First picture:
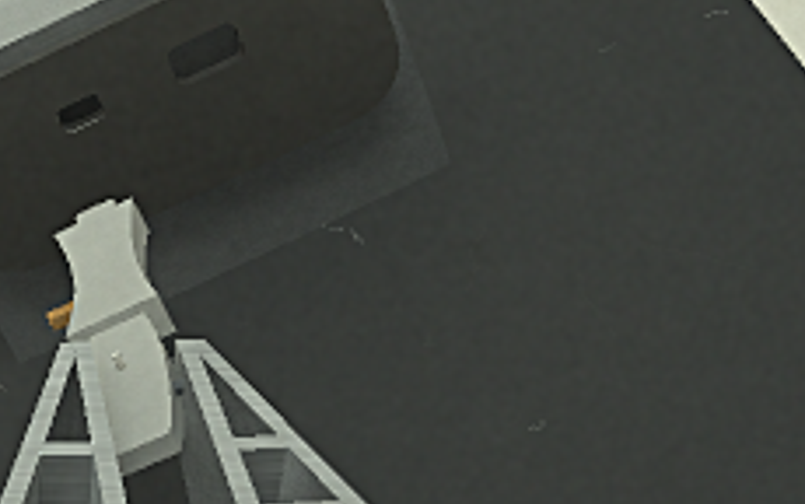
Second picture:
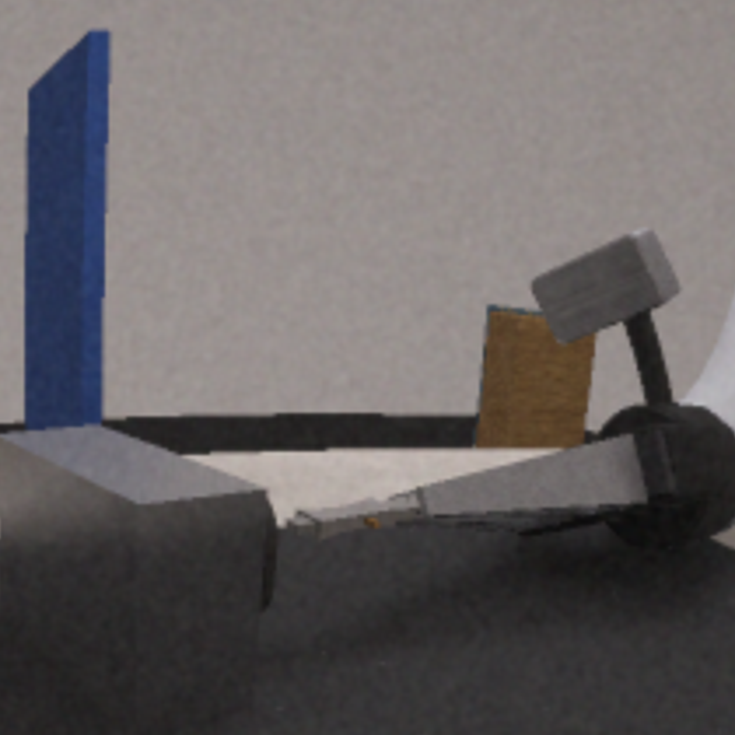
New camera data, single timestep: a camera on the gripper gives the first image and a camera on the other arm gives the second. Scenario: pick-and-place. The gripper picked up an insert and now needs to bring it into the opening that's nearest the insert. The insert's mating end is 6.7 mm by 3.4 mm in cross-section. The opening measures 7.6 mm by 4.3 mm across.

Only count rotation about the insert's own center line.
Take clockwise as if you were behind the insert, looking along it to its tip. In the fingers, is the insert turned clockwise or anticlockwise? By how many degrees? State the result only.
anticlockwise, 28.4°

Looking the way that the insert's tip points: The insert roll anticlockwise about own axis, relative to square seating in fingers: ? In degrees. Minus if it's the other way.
28.4

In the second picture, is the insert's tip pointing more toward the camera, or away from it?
toward

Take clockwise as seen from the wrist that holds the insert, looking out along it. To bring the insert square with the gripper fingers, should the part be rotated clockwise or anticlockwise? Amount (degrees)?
clockwise, 28.4°

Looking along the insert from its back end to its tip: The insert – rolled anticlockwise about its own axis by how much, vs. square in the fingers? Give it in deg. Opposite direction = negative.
28.4
